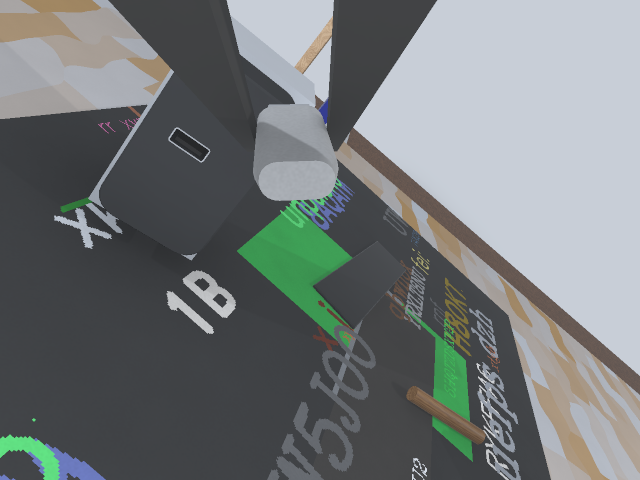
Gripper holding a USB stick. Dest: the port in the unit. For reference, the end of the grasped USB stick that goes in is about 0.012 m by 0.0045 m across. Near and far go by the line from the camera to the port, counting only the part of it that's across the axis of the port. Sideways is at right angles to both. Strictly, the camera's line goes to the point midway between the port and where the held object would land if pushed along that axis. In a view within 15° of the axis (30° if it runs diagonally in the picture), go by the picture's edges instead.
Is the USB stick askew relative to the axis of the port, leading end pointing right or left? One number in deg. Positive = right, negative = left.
-3
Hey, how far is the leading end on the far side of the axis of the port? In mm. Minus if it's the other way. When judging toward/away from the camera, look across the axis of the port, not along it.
-27
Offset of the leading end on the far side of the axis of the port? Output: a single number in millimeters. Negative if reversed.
-27
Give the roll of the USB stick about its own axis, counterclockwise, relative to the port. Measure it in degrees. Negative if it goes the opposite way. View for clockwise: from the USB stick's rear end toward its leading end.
39
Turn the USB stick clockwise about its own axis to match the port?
yes
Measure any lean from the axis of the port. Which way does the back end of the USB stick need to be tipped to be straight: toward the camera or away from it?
The back end needs to be tipped away from the camera.
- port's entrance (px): [189, 145]
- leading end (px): [288, 111]
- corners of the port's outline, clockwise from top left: [176, 128], [209, 150], [201, 161], [169, 139]
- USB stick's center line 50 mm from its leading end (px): [296, 174]
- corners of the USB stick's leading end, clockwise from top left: [268, 104], [309, 103], [309, 118], [268, 119]
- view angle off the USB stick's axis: 15°
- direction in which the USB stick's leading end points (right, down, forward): [-0.09, -0.49, 0.87]
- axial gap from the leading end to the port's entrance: 14 mm
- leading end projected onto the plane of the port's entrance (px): [290, 99]
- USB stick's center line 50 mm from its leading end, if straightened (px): [282, 181]
